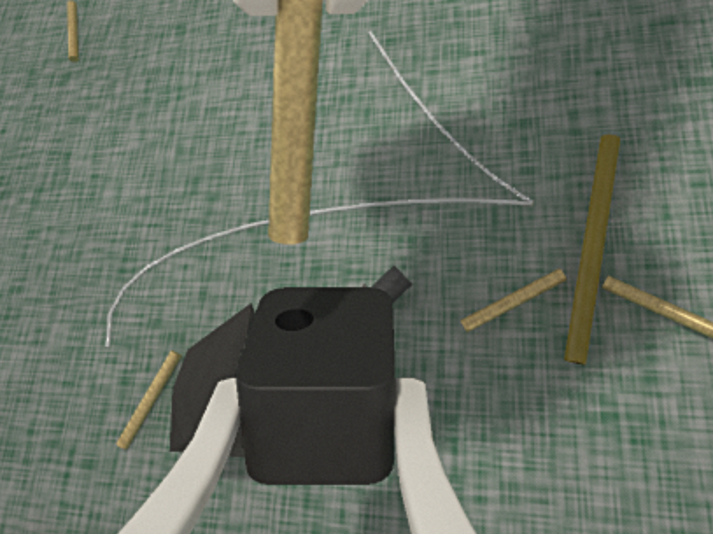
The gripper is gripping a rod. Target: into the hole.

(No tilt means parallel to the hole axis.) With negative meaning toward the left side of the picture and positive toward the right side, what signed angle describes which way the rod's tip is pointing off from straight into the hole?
-6°
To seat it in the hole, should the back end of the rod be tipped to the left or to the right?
left
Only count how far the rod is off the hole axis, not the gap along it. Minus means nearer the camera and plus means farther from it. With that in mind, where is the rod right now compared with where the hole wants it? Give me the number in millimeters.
-8.7 mm
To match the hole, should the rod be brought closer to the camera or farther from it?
Farther
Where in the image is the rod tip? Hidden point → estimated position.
(288, 235)
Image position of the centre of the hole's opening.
(294, 319)
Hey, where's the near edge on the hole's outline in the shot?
(295, 330)
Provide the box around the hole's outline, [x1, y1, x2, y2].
[274, 309, 313, 330]
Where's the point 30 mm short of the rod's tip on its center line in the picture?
(296, 59)
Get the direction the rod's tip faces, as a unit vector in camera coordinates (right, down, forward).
[-0.10, 0.92, 0.37]
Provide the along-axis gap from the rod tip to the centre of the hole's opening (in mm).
23.0 mm
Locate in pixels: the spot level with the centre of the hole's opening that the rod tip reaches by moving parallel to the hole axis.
(295, 345)
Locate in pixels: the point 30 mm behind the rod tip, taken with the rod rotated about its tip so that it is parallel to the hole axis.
(276, 59)
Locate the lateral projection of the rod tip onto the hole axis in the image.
(287, 215)
